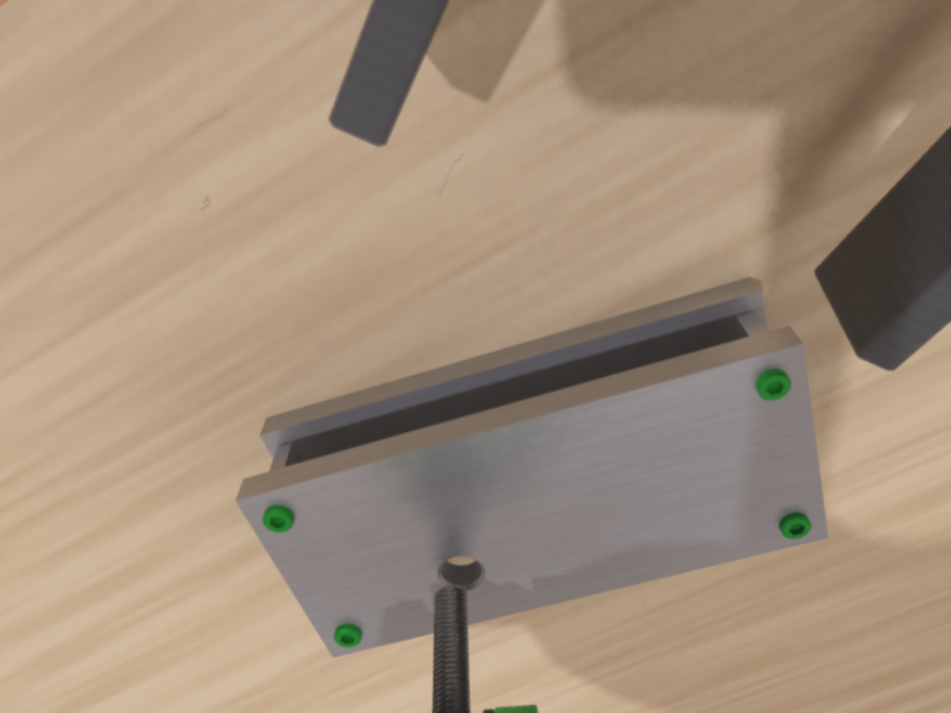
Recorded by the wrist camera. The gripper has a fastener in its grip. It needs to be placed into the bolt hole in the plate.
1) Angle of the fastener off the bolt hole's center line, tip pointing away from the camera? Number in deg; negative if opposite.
-2
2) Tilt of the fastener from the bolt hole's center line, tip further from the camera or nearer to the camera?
Nearer
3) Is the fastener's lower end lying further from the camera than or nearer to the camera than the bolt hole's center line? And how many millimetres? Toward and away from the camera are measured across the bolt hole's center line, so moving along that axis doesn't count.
Further, 0.7 mm
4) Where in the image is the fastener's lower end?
x=450, y=595
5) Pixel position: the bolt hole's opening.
x=461, y=574
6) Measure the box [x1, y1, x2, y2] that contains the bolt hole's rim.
[441, 559, 481, 588]
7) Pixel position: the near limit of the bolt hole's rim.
x=461, y=559
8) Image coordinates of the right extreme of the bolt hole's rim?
x=481, y=573
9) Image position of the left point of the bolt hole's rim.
x=441, y=574
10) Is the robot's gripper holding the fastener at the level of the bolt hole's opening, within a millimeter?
No
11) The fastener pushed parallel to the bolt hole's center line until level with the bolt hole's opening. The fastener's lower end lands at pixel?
x=451, y=576
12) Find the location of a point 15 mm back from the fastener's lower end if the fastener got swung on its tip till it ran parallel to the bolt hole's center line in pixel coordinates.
x=450, y=667
